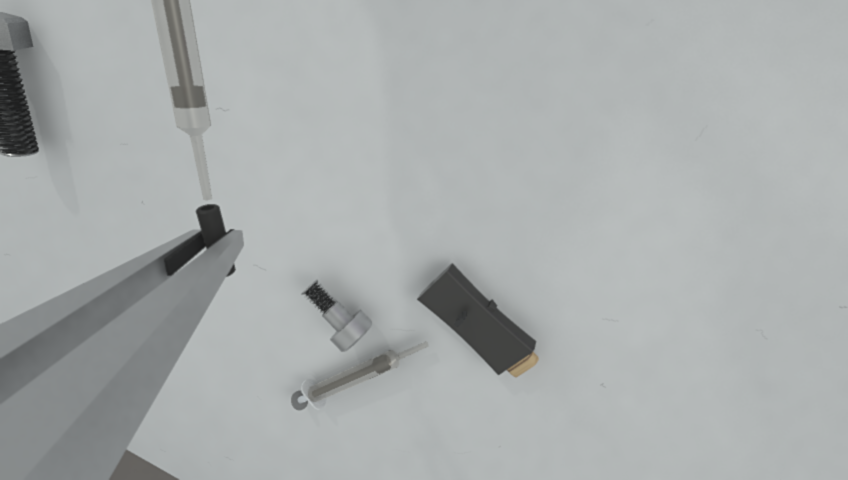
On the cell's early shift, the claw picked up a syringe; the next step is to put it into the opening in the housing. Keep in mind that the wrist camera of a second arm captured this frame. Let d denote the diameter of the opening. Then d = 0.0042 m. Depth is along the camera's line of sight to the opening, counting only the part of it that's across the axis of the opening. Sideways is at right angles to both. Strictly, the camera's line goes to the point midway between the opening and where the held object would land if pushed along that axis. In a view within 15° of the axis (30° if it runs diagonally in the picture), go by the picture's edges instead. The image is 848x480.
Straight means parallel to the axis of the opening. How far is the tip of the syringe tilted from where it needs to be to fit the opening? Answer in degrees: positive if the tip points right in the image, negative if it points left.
-4.1°

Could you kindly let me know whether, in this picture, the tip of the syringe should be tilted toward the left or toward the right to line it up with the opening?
The tip should be tilted toward the right.

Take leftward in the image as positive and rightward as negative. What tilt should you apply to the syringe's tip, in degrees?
-4.1°

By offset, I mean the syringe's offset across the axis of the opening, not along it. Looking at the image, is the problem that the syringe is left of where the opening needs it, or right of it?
It's right of it.

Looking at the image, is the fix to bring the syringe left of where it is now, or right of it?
The fix is to bring it left.

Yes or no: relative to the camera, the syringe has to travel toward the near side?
Yes

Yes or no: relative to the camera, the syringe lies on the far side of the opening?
Yes

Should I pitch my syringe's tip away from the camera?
Yes.
